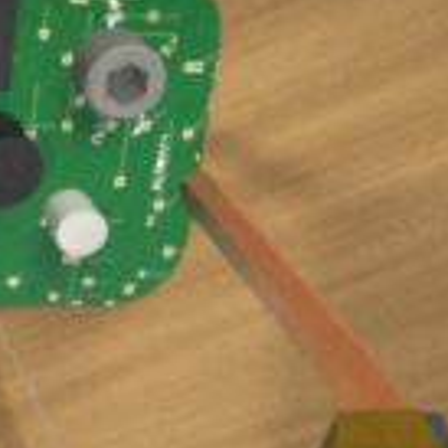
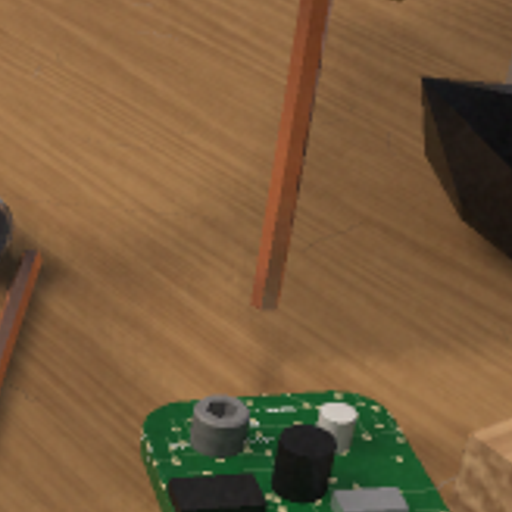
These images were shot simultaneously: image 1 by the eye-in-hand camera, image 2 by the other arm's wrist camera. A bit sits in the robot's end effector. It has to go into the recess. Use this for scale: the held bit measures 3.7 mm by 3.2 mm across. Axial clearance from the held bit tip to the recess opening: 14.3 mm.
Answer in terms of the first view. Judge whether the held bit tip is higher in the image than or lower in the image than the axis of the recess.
lower
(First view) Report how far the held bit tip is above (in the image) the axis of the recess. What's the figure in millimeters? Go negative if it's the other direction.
-4.1
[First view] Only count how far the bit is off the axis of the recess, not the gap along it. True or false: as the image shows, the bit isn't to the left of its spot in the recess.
True
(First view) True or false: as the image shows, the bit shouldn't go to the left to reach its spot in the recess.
False
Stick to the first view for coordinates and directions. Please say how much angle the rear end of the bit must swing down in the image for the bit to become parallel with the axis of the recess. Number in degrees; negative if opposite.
0
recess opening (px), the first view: (126, 84)
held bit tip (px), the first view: (197, 188)
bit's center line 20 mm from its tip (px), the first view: (286, 293)
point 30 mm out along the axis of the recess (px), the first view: (247, 219)
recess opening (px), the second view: (222, 409)
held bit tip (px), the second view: (264, 304)
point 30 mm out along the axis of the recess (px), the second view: (255, 204)
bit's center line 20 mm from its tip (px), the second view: (288, 161)
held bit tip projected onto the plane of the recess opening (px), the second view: (248, 397)
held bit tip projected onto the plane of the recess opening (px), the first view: (144, 127)
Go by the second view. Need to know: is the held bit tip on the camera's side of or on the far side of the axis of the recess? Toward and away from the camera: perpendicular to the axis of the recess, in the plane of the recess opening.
far side
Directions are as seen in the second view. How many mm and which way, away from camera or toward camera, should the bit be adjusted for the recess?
3.5 mm toward the camera.
